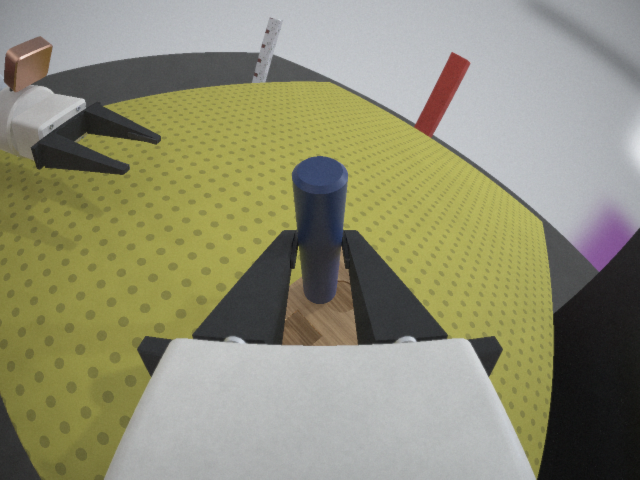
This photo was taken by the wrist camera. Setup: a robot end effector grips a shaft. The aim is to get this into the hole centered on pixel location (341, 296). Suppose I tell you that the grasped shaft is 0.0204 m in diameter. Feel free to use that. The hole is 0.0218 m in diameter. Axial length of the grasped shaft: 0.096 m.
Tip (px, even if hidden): [319, 290]
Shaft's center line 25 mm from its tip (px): [319, 270]
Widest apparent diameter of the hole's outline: 35 px
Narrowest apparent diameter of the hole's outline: 31 px
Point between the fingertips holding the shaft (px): [320, 233]
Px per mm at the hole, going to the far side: 1.5
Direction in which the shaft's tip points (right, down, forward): [0.00, 0.58, 0.81]
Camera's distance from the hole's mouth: 18.4 cm
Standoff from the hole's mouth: 0.9 mm
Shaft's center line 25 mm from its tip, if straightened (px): [323, 272]
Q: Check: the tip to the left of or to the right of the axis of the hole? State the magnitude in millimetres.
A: 13.7 mm left
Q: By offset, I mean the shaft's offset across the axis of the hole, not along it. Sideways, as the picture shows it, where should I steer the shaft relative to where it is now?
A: Further right
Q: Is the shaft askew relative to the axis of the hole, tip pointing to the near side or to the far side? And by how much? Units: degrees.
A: 1° to the near side
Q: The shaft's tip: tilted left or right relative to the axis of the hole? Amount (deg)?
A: 5° right
